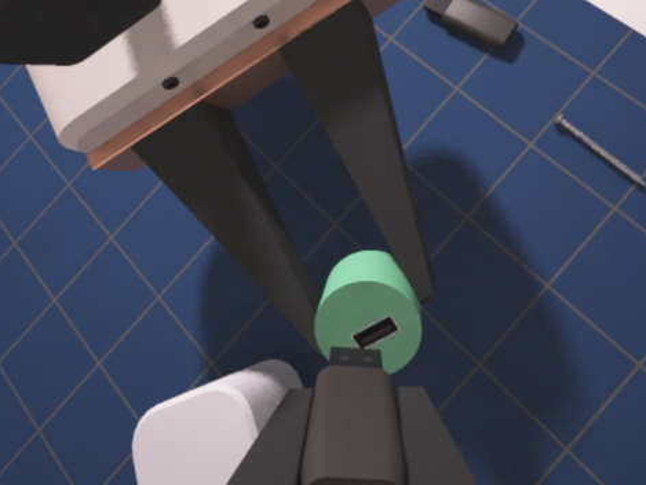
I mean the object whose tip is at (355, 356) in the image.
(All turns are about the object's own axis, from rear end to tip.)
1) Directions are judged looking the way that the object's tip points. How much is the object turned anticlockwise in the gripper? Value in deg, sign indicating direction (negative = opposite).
-6
